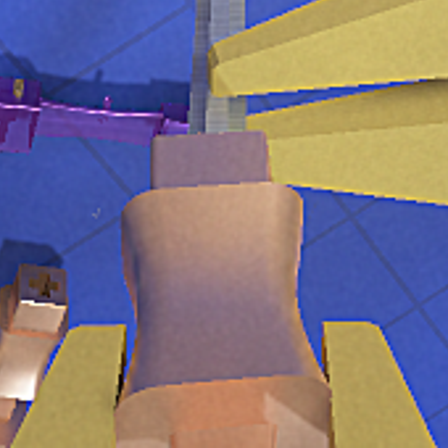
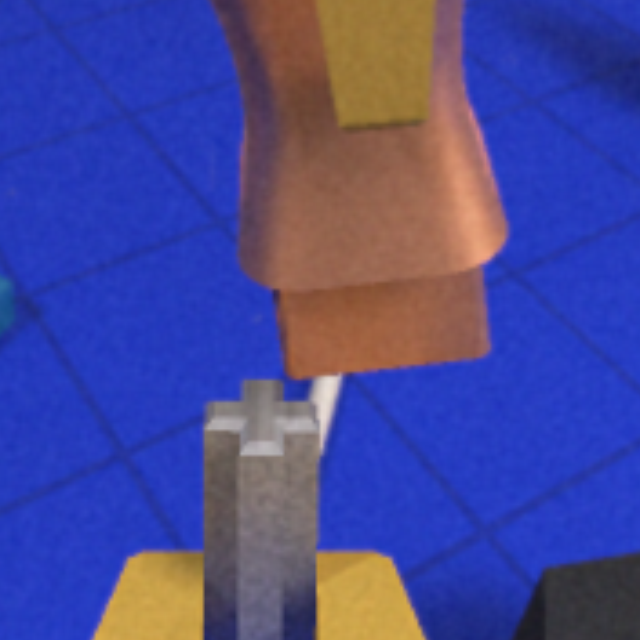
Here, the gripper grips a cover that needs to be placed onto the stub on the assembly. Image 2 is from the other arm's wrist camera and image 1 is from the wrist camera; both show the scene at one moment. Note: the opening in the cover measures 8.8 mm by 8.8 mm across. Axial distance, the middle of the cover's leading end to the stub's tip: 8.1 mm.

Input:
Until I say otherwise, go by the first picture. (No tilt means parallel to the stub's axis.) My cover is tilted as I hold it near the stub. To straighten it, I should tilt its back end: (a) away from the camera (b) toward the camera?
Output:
b
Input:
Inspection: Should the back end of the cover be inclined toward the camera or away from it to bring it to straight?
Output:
The back end should be inclined 8° toward the camera.
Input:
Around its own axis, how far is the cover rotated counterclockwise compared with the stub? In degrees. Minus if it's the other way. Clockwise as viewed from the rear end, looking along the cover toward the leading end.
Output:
0
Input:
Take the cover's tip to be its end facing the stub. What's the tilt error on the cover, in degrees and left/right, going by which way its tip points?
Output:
4° left
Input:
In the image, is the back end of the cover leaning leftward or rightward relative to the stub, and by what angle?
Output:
Rightward, 4°
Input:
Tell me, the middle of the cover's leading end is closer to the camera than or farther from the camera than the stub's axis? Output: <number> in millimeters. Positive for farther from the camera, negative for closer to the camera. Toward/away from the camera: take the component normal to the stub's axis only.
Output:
-8.5
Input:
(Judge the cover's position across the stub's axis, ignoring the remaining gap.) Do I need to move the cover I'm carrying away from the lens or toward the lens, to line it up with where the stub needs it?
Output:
I need to move it away from the lens.
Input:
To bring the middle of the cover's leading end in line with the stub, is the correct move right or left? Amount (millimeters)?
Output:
1.0 mm right
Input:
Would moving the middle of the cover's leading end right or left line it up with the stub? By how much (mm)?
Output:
1.0 mm right
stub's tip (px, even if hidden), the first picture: (215, 182)
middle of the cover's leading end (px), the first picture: (208, 172)
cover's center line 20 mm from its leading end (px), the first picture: (217, 323)
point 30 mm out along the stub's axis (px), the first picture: (210, 381)
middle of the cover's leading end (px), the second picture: (380, 305)
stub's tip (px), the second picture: (262, 408)
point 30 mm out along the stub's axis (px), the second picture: (266, 28)
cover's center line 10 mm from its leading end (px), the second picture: (365, 186)
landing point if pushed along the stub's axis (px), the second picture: (377, 402)
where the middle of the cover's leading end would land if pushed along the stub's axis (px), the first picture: (210, 129)
